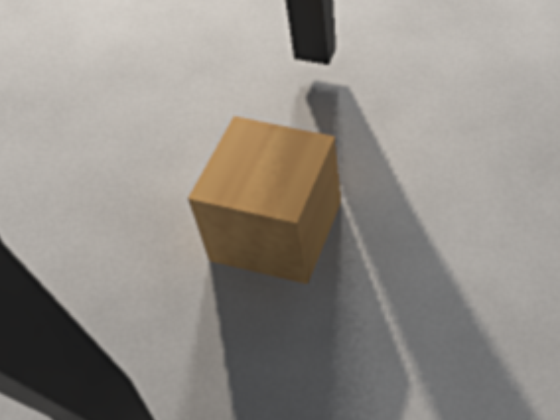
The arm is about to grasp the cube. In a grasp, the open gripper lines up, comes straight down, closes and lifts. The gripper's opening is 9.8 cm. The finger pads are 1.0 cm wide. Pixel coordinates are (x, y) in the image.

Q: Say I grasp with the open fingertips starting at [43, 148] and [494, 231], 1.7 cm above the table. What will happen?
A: It's held firmly, and lifts cleanly.
